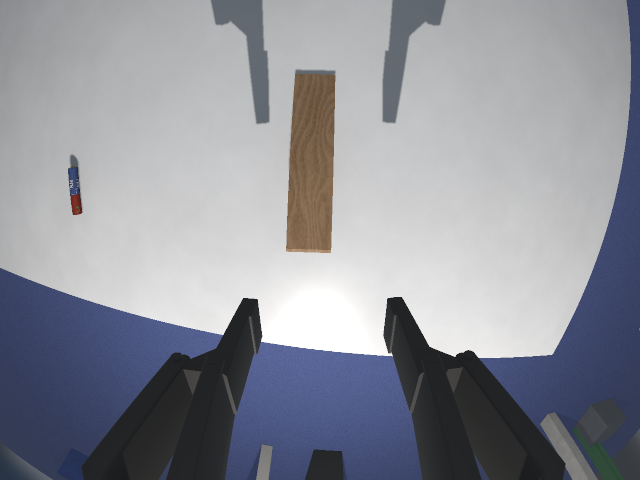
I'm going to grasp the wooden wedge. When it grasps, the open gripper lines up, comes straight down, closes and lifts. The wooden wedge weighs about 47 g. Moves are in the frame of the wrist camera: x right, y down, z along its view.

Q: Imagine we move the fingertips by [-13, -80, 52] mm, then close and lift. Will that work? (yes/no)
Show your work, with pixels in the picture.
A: Open fingertips: [255, 180] and [349, 179]
Their height above the table: 17 mm
Way in: clear.
The fingers overlap it by 17 mm from their tips.
Width at the pads: 28 mm
Once gripped, the pads press on it head-on.
Weight: about 47 g
Center of mass: [311, 180], 0 mm horizontally from the middle of where it's gripped
The pads can hold that.
Answer: yes
